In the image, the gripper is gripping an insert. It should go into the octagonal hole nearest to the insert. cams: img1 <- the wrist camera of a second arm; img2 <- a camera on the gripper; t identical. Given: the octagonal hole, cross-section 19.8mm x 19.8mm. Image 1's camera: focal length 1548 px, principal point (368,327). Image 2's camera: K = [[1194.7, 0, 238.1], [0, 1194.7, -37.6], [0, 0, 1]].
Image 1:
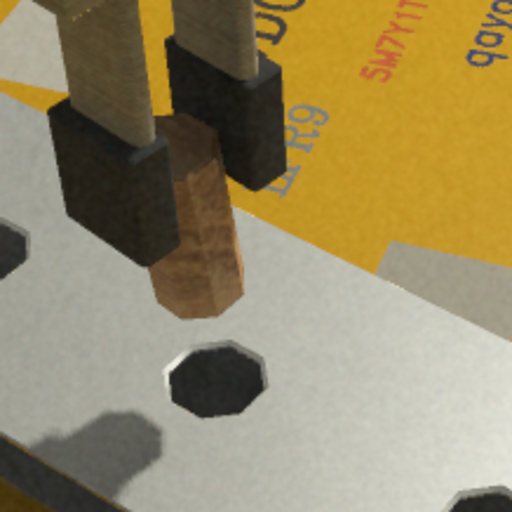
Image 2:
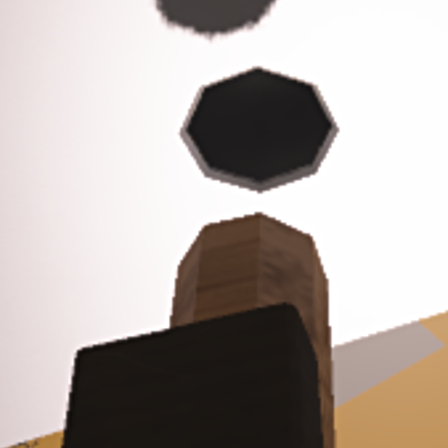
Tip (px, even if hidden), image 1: (201,287)
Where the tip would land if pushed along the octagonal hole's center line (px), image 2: (251,123)
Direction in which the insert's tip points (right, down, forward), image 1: [0.07, 0.63, 0.78]
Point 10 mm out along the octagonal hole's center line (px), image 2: (260,177)
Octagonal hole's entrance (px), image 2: (259,131)
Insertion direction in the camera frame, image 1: [0.00, 0.70, 0.72]
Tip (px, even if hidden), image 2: (253,269)
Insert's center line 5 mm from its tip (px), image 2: (251,297)
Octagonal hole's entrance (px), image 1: (215,378)
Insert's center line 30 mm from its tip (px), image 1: (176,181)
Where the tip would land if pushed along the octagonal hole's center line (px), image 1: (212,384)

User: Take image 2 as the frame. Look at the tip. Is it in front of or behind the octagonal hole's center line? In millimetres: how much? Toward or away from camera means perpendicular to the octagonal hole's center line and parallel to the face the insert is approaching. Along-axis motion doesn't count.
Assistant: In front, 1.4 mm

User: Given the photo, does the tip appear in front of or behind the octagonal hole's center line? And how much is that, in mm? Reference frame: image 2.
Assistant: In front, 1.4 mm
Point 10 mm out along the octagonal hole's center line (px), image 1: (212,346)

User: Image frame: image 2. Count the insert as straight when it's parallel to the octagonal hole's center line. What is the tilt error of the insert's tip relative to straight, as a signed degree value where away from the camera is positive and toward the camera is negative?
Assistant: +6°

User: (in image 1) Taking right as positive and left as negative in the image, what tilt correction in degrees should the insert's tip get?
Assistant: -4°

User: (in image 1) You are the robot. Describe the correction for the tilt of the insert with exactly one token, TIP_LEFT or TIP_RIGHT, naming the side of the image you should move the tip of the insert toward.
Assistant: TIP_LEFT

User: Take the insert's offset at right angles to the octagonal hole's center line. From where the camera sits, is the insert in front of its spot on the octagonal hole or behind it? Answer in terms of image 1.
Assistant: in front

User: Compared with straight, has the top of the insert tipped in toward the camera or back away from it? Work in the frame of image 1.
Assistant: It has tipped 4 degrees in toward the camera.

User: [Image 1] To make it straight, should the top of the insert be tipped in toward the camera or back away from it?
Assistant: It should be tipped 4 degrees back away from the camera.
